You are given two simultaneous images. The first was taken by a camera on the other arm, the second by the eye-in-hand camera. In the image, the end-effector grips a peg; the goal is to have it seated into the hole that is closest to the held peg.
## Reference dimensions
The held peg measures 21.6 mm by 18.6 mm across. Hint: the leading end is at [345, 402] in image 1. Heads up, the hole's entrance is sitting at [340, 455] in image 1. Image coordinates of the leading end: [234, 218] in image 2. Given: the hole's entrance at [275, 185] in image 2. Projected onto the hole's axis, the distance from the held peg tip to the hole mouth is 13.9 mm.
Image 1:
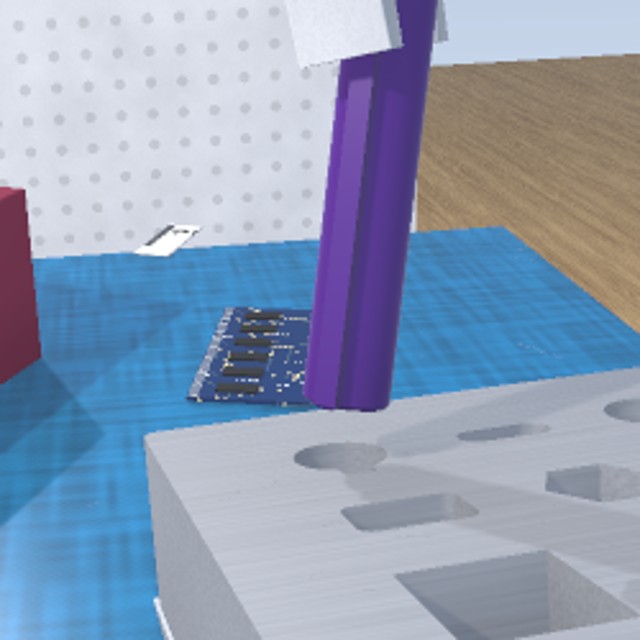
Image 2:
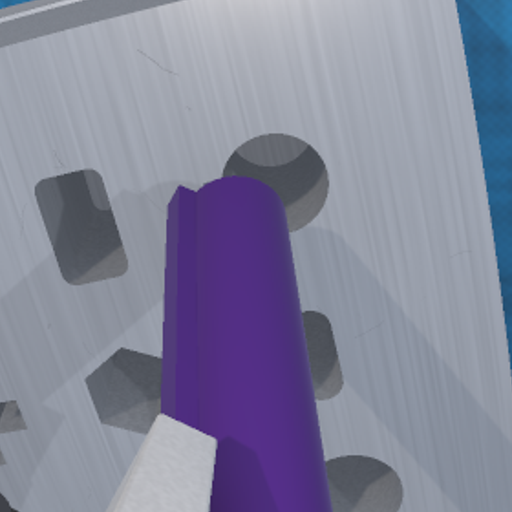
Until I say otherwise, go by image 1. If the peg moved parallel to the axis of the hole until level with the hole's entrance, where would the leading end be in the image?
[349, 465]
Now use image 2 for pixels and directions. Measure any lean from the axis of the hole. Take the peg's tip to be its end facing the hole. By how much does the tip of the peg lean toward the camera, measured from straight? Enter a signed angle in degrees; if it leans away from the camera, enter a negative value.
11°
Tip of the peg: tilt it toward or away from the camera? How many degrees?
Away, 11°
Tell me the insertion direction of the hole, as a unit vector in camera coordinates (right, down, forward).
[-0.03, -0.37, 0.93]
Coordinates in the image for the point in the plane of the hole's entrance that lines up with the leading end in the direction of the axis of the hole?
[235, 191]
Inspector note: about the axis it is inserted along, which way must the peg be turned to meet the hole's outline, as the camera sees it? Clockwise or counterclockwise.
counterclockwise
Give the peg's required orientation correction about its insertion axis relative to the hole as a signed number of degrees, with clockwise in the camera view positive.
-41°
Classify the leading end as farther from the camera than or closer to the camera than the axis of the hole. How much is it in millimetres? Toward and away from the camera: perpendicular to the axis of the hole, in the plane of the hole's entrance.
1 mm farther
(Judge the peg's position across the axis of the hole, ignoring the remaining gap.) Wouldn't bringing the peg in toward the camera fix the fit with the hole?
Yes
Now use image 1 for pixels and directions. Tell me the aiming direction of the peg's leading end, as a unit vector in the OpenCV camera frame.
[-0.10, 0.99, 0.09]
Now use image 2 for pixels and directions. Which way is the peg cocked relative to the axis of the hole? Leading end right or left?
Left
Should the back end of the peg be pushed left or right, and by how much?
Left, 3°
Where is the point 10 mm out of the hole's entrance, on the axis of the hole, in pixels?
[276, 203]
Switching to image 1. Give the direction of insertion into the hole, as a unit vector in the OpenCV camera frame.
[0.09, 0.99, 0.13]
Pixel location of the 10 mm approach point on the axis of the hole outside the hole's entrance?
[337, 412]
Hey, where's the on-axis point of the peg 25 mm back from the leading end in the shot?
[358, 287]
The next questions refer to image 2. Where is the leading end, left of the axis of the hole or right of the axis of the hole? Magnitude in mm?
8 mm left
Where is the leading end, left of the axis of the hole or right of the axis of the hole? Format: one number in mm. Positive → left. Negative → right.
8
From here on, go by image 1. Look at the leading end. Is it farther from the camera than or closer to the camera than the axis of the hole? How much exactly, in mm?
8 mm closer
